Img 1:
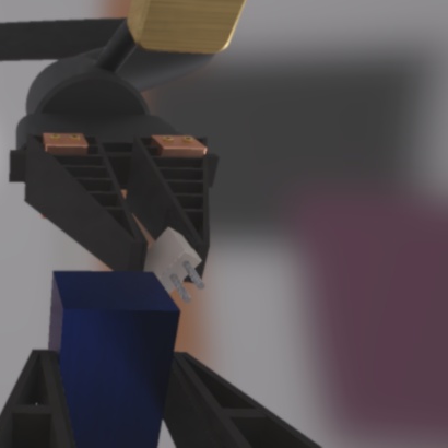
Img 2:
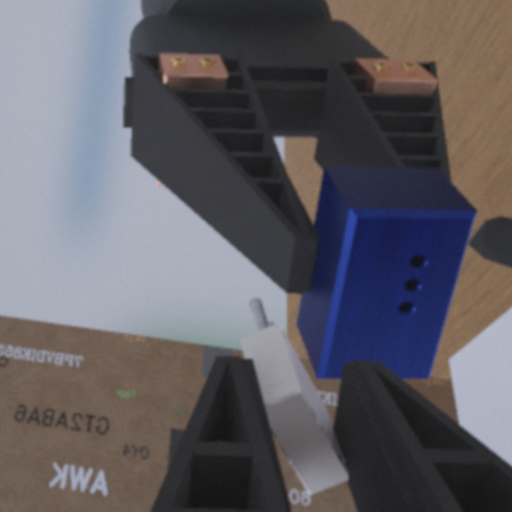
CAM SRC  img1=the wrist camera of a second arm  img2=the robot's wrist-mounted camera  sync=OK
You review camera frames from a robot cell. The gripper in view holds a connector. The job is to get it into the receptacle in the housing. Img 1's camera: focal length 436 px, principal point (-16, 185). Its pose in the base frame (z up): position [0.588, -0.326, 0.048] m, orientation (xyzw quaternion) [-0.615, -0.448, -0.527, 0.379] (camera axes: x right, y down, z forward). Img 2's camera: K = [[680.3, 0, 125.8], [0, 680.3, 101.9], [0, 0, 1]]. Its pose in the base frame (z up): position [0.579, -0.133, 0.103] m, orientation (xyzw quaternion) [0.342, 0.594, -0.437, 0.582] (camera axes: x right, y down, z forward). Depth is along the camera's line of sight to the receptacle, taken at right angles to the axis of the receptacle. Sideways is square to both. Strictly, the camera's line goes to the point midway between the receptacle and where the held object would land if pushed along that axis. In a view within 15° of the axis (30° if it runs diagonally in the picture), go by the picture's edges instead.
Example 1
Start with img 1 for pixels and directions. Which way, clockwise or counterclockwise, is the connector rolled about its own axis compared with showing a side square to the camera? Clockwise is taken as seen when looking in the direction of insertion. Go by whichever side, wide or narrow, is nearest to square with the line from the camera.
Clockwise

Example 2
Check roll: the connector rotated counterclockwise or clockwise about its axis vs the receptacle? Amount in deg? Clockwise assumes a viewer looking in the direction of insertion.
31° counterclockwise

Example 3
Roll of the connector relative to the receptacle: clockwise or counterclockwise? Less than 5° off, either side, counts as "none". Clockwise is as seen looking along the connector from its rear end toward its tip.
Counterclockwise

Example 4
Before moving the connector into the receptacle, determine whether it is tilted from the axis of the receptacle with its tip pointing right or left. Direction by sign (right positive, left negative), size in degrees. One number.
-4

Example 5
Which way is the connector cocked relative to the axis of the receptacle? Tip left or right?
Left

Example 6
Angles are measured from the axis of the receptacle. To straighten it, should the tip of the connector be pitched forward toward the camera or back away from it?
The tip should be pitched forward toward the camera.

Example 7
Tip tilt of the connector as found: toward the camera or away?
As found, the tip is tilted 3° away from the camera.

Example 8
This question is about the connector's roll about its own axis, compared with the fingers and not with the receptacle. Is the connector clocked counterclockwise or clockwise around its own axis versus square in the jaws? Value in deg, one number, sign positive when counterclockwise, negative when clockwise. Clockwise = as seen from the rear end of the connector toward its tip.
31

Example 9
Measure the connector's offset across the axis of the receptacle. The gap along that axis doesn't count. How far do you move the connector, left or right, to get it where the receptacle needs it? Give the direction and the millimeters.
24.7 mm left

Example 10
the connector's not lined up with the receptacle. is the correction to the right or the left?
to the left
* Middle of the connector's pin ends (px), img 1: (187, 299)
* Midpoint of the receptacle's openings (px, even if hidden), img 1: (85, 326)
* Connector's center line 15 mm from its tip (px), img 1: (168, 267)
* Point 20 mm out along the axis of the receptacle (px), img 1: (70, 281)
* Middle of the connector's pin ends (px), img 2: (268, 326)
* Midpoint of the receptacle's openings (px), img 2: (412, 285)
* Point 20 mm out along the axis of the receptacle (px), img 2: (467, 371)
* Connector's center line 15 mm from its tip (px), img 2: (289, 393)
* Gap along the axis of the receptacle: 11.2 mm
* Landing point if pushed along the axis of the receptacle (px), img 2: (254, 282)
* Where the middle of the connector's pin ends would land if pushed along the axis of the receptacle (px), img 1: (207, 326)
